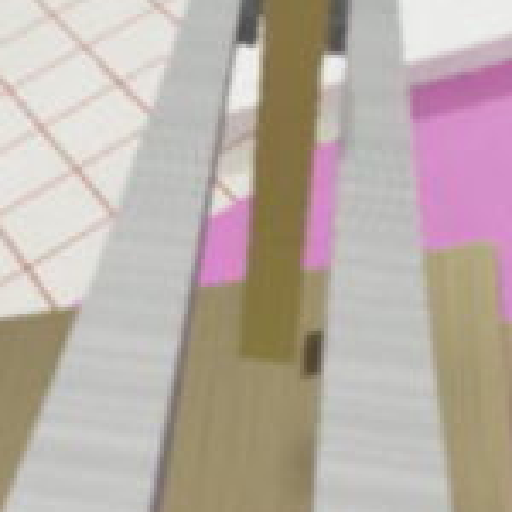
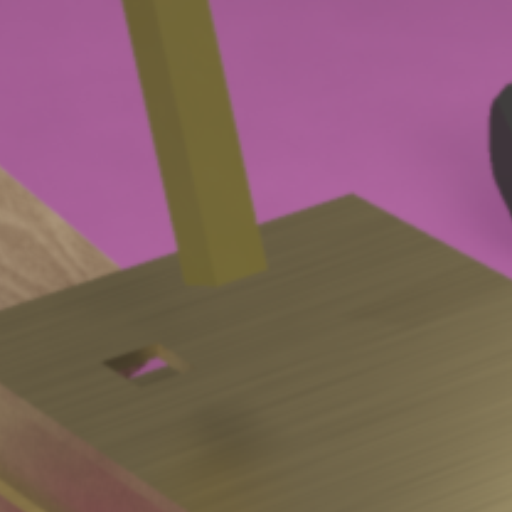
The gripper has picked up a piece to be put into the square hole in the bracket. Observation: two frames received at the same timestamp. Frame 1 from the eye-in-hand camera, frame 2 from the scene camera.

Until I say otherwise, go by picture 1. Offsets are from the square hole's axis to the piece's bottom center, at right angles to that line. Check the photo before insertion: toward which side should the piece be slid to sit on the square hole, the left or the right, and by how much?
The right, 7.4 mm
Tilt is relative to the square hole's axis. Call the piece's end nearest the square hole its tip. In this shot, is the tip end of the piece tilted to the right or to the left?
It's tilted to the left.
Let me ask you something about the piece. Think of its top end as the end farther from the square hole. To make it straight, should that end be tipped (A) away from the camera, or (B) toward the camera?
A
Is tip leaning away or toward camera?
away
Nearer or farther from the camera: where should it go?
farther
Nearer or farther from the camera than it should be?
nearer
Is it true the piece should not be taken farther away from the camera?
No
